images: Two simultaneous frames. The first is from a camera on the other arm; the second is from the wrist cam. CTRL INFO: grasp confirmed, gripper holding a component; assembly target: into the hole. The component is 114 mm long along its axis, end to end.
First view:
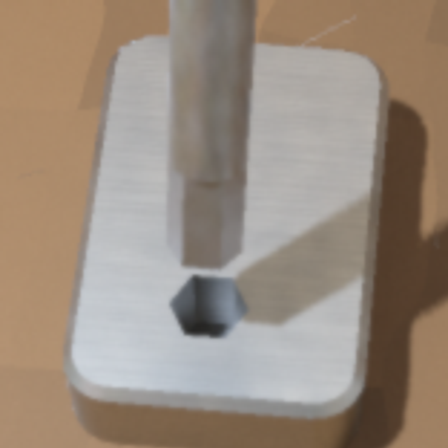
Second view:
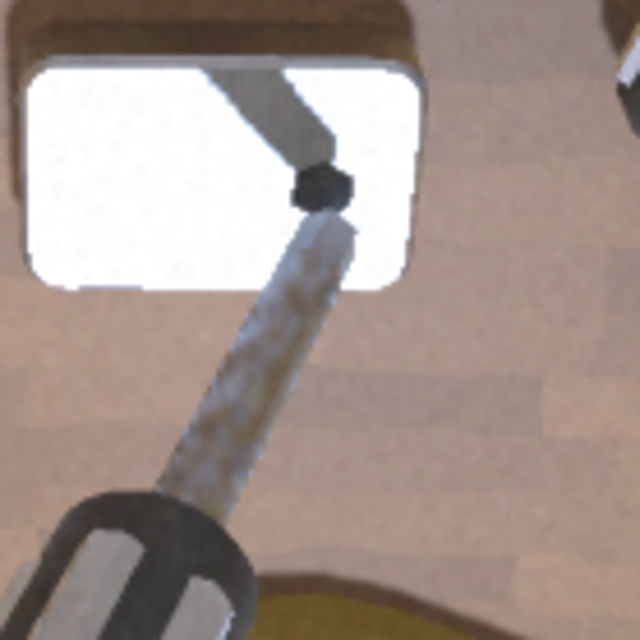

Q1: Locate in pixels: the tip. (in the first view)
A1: (204, 251)
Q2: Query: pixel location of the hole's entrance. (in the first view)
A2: (208, 306)
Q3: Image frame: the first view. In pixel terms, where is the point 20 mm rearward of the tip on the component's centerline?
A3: (211, 53)
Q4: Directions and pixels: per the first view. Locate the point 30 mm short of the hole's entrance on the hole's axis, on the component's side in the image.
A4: (192, 100)
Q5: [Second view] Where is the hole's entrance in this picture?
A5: (322, 191)
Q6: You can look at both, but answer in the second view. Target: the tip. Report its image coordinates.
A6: (329, 234)
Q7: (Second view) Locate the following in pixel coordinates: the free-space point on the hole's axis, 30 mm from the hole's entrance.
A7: (348, 346)
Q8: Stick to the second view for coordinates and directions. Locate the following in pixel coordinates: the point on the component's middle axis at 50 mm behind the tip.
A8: (192, 501)
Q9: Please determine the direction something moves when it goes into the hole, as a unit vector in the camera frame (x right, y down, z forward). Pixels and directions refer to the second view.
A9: [0.00, -0.73, 0.69]
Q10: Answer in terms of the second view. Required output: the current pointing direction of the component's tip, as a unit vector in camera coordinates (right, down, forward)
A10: [0.32, -0.66, 0.68]
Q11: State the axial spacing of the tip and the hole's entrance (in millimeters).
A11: 9.2 mm
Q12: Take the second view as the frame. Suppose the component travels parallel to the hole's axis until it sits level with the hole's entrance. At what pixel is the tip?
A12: (322, 191)
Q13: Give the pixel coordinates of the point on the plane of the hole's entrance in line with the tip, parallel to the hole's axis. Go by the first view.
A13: (208, 306)
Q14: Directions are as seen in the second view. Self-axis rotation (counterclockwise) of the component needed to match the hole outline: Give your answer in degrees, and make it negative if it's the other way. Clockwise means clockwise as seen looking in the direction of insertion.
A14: 0
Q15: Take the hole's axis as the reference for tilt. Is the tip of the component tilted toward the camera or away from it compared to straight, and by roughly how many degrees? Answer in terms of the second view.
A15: Away from the camera, 6°
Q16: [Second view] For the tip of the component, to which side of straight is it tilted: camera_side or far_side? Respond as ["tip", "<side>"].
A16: ["tip", "far_side"]
